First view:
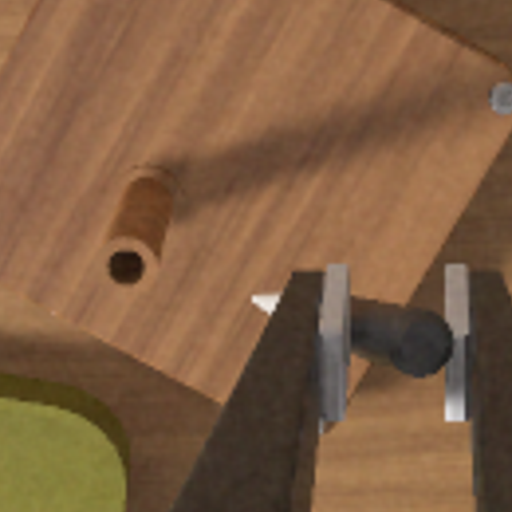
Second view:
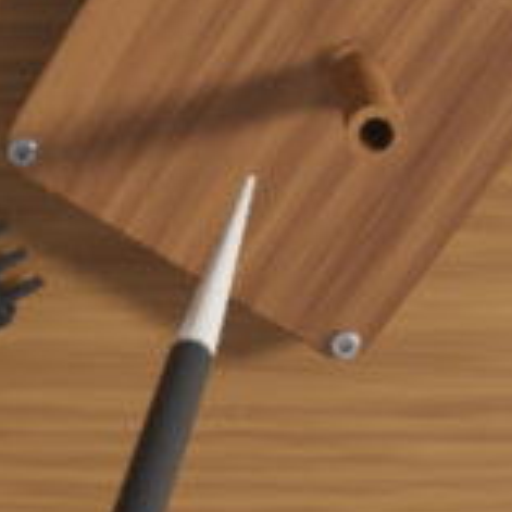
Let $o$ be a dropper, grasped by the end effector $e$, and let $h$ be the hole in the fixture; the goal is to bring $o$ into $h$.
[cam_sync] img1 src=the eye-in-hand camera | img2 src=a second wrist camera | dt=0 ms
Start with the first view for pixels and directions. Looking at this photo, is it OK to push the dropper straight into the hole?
No. Swing the dropper's rear end 6° left and 16° to the far side, pivoting on its tip. Shift the dropper 21.3 mm left and 6.1 mm to the far side. Then guide it straight in.
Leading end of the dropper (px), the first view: [254, 298]
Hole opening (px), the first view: [126, 267]
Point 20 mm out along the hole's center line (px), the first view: [114, 302]
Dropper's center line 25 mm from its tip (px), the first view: [280, 305]
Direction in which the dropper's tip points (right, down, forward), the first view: [-0.25, 0.08, 0.97]
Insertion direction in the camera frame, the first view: [-0.10, -0.18, 0.98]
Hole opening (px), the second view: [376, 134]
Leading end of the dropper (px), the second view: [250, 178]
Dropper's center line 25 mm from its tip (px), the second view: [220, 267]
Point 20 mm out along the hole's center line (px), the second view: [386, 167]
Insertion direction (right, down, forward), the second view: [0.10, -0.47, 0.88]
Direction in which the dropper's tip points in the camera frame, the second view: [0.25, -0.66, 0.71]
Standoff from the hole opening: 24.3 mm
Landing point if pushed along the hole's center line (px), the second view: [251, 138]
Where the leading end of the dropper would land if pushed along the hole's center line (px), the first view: [255, 255]

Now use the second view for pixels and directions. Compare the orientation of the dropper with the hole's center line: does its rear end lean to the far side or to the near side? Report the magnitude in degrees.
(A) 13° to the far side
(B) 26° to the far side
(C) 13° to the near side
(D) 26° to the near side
A

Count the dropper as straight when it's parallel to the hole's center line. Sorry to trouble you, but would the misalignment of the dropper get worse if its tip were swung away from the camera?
No
